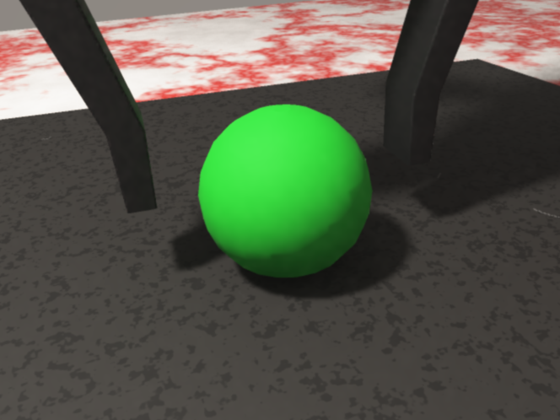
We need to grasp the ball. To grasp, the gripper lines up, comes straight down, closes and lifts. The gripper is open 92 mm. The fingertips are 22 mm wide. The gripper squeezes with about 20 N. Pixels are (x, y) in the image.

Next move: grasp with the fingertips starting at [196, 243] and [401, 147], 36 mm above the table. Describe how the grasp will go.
It's held firmly, and lifts cleanly.
